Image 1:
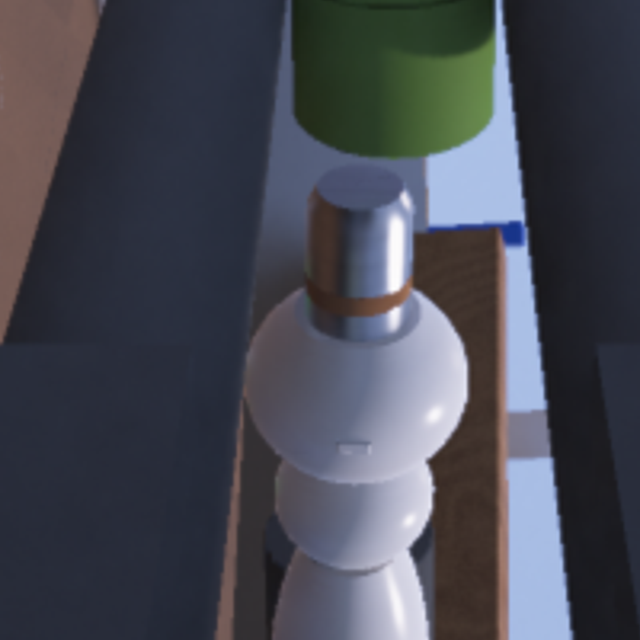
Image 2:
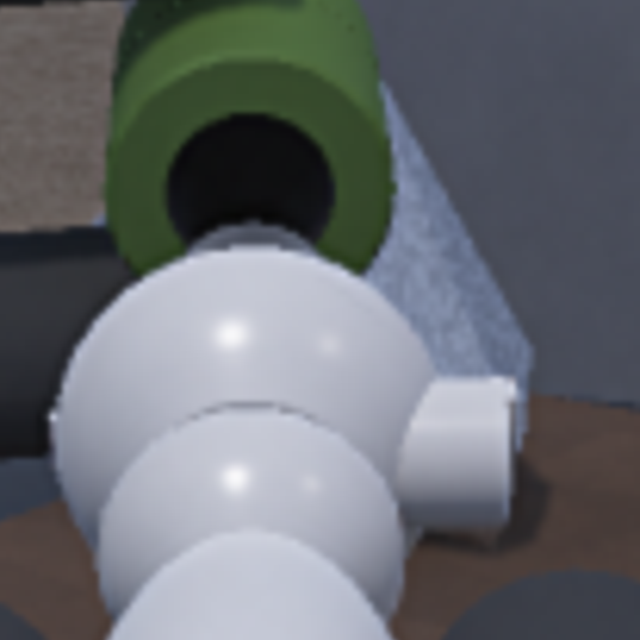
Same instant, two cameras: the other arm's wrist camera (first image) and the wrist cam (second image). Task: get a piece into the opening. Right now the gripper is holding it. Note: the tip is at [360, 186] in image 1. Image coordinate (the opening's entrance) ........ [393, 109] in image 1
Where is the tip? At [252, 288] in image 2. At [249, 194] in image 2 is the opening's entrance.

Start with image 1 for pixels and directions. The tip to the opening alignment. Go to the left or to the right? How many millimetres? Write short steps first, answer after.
Tip at [360, 186], opening at [393, 109]
Gap along the axis ≈ 7.7 mm
Pushed straight in, it lands at [360, 109]
Its miss has a component of 33.6 px to the left
Scale that way ≈ 11.2 px/mm
Offset = 33.6 / 11.2 = 3.0 mm
=> right, 3.0 mm
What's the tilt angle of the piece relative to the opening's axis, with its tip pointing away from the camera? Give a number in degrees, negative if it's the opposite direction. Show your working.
Tip at [360, 186]
30 mm back along its center line: [354, 465]
If it were straight, that would be at [362, 462]
The difference has a component of 3.4 px nearer to the camera
At about 7.33 px/mm, that's 3.4 / 7.33 = 0.5 mm
Its tail end leans asin(0.5 / 30) = 1° that way, so its tip points further from the camera
=> 1
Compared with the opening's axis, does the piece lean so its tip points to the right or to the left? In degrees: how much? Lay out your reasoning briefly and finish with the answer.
Tip at [360, 186]
30 mm back along its center line: [354, 465]
If it were straight, that would be at [362, 462]
The difference has a component of 8.3 px to the left
At about 10.41 px/mm, that's 8.3 / 10.41 = 0.8 mm
Its tail end leans asin(0.8 / 30) = 2° that way, so its tip points to the right
=> right, 2°
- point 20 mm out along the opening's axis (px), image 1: [393, 303]
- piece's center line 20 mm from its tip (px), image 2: [251, 441]
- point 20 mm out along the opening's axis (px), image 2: [254, 323]
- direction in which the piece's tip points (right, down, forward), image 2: [0.02, -0.48, 0.88]
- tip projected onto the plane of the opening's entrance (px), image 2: [250, 240]
